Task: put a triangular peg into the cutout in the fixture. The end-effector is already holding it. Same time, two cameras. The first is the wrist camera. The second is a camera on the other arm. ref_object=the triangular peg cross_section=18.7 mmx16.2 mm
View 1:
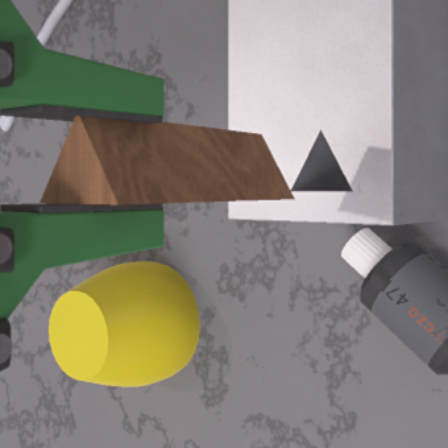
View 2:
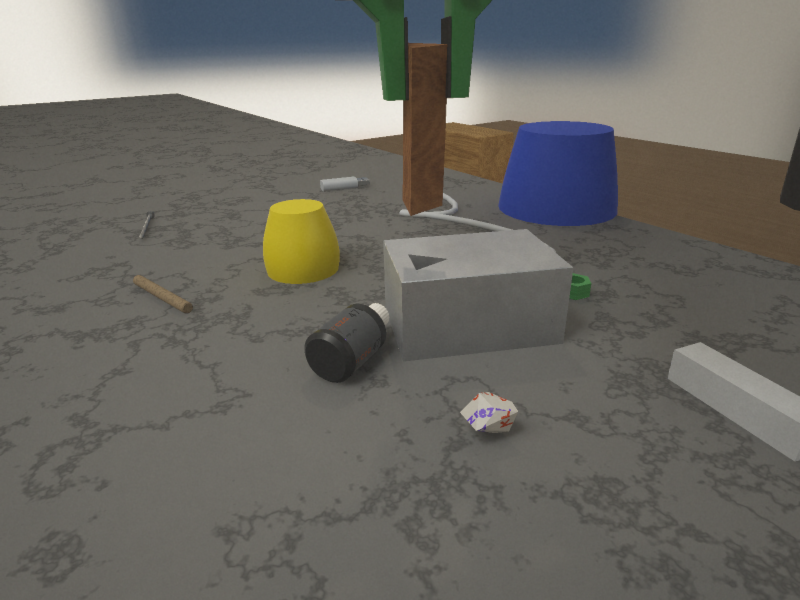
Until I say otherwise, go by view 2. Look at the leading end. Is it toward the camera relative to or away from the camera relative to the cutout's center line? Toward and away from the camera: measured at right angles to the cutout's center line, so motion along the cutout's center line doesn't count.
Away

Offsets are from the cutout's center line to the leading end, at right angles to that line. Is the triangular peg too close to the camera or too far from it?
Too far

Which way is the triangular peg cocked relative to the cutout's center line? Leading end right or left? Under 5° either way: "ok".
ok

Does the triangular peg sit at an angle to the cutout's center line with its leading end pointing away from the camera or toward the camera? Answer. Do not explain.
Away

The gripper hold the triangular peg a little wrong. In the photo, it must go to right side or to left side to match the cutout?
Right side

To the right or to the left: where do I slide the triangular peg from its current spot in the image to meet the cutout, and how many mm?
To the right, 2 mm
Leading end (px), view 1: (261, 177)
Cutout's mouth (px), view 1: (320, 170)
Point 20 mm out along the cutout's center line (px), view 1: (280, 169)
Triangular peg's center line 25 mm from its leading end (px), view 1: (205, 176)
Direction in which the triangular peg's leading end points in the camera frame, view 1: [0.55, 0.00, 0.84]
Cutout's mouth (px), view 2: (424, 261)
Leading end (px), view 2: (418, 207)
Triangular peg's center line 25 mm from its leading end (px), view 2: (419, 150)
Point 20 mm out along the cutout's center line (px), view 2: (424, 218)
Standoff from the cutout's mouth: 25 mm
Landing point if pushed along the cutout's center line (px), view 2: (418, 259)
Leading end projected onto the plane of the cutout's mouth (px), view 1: (312, 178)

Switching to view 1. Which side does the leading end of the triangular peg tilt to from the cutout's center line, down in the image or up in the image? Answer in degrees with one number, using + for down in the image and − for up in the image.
0
